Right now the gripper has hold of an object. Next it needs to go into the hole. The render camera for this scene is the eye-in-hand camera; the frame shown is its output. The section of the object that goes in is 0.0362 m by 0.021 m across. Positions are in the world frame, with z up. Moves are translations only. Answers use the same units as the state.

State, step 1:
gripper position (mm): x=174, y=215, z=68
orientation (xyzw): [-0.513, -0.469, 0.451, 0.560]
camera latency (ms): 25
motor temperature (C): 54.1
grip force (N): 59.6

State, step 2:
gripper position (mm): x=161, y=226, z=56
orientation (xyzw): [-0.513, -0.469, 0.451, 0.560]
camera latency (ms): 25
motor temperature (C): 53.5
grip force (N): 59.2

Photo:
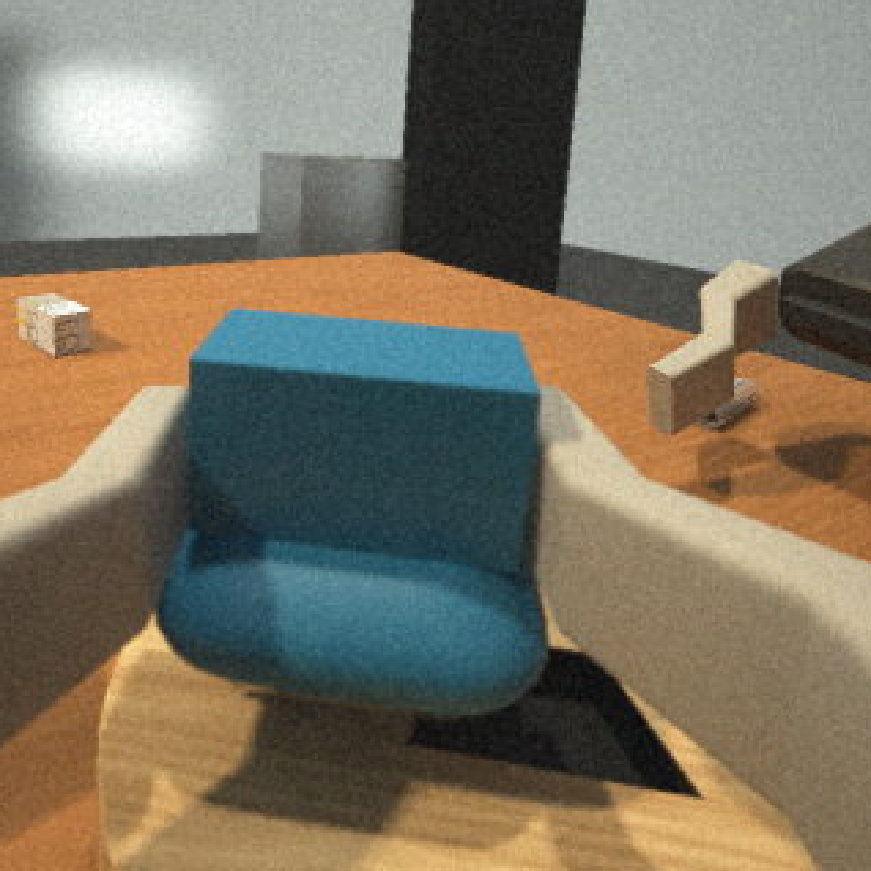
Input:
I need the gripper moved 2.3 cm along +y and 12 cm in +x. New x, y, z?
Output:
x=281, y=249, z=56
